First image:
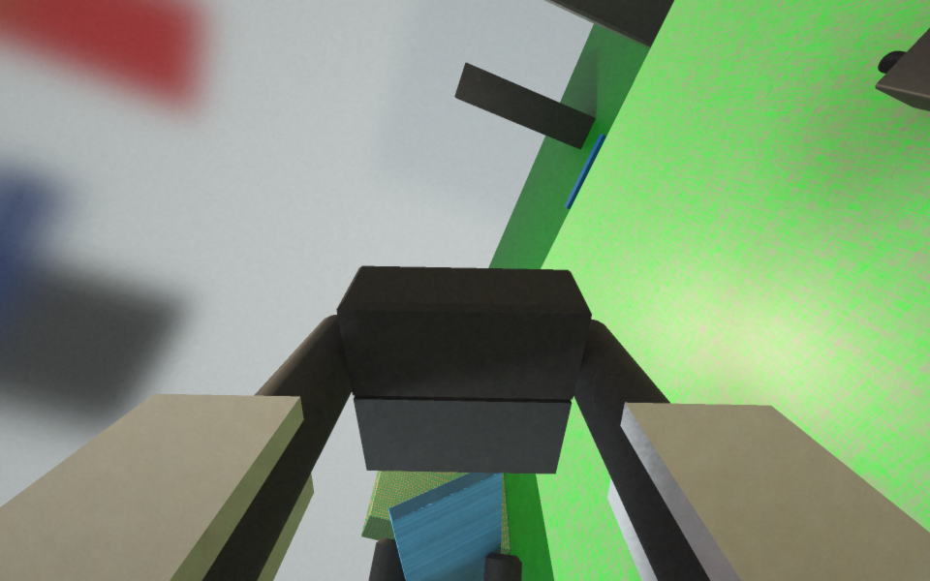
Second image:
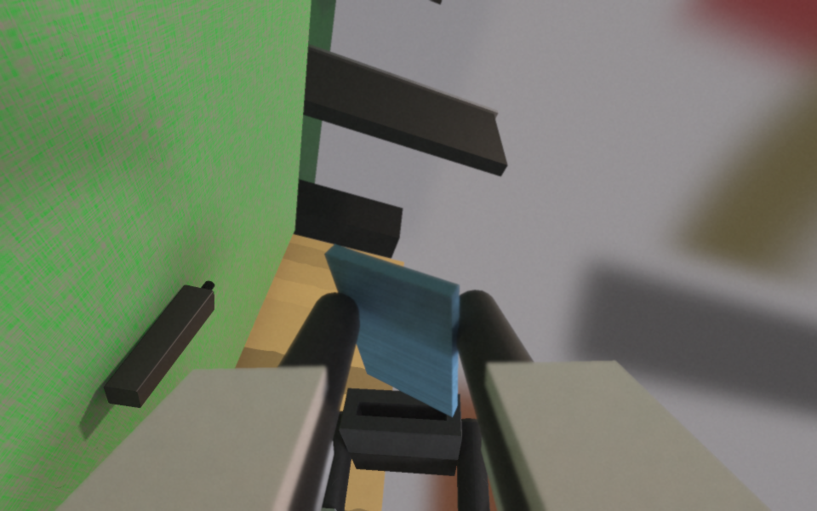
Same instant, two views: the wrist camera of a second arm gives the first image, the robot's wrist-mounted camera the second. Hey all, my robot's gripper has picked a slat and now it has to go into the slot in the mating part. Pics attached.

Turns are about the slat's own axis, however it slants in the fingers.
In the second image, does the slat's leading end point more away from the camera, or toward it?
Away
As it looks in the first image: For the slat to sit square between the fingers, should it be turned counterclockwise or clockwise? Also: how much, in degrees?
Clockwise, 30°
